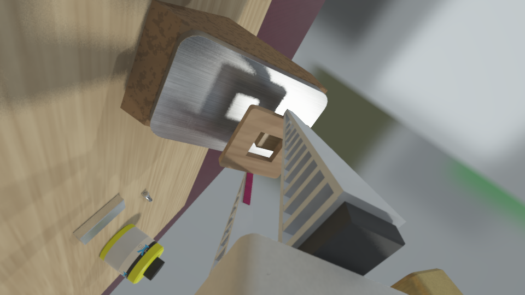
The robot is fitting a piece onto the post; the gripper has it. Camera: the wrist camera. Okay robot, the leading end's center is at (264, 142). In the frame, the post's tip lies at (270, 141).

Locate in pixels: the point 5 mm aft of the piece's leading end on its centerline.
(266, 147)
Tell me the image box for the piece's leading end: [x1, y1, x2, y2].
[217, 102, 310, 173]
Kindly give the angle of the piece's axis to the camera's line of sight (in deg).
42
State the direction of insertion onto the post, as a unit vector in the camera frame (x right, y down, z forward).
[-0.30, -0.63, 0.71]
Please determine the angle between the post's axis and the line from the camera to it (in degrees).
45
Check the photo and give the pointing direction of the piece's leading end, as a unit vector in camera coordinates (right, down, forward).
[-0.25, -0.62, 0.74]
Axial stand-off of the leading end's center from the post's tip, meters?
0.0039 m
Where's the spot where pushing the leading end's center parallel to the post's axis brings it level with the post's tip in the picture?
(262, 139)
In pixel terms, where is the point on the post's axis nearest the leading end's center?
(272, 145)
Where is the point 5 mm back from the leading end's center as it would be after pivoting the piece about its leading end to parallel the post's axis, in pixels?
(266, 147)
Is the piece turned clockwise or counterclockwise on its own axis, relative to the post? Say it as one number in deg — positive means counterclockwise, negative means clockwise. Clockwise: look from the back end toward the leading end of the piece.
0
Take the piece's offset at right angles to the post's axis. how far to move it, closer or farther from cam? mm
farther, 5.3 mm
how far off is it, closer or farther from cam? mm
closer, 5.3 mm
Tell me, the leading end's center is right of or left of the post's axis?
left
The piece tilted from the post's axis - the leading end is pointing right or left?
right
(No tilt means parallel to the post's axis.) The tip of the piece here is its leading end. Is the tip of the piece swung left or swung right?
It's swung right.
